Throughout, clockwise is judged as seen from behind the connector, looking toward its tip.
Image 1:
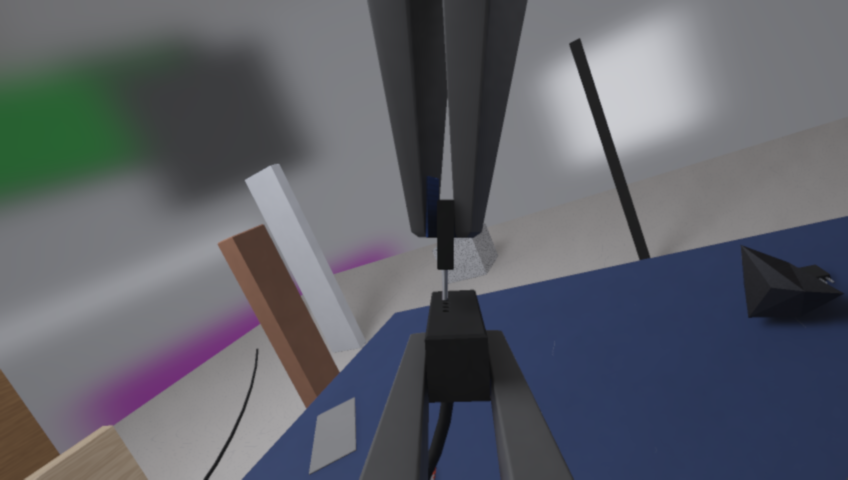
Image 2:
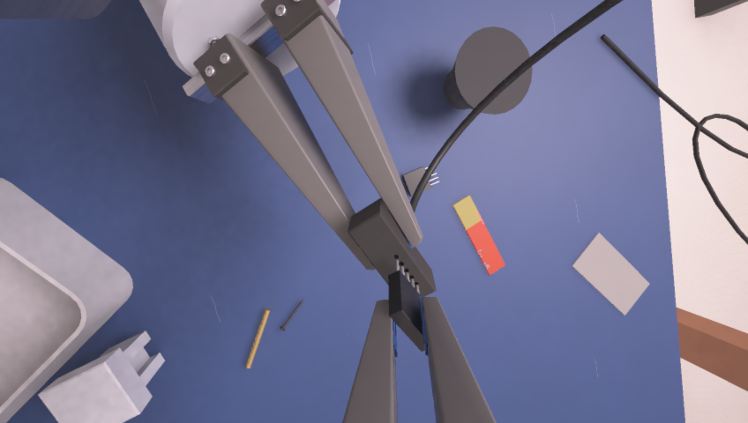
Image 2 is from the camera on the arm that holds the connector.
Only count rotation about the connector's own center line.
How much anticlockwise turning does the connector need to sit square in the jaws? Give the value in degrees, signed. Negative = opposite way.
-28
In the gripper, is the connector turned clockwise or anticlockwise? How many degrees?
28° anticlockwise
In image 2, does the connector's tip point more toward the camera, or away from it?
away
